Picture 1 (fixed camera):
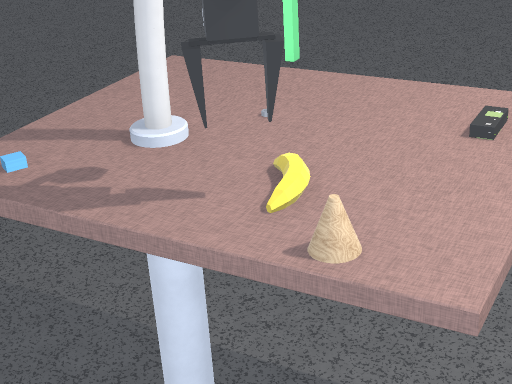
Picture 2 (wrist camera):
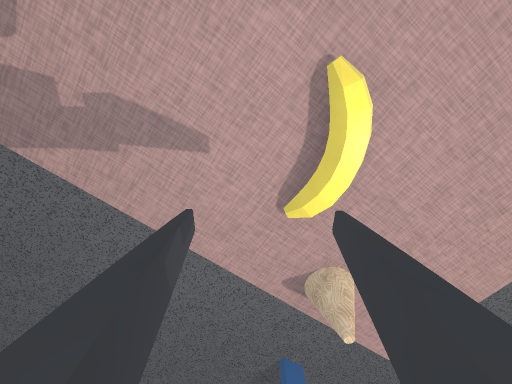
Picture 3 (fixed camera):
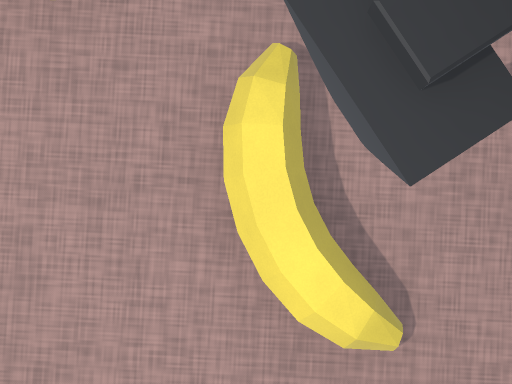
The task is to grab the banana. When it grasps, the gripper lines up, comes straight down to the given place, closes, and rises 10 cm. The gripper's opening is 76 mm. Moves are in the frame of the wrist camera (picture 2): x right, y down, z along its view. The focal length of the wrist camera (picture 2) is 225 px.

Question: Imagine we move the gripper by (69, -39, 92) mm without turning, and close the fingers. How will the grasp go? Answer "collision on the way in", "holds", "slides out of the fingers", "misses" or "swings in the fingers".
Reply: holds
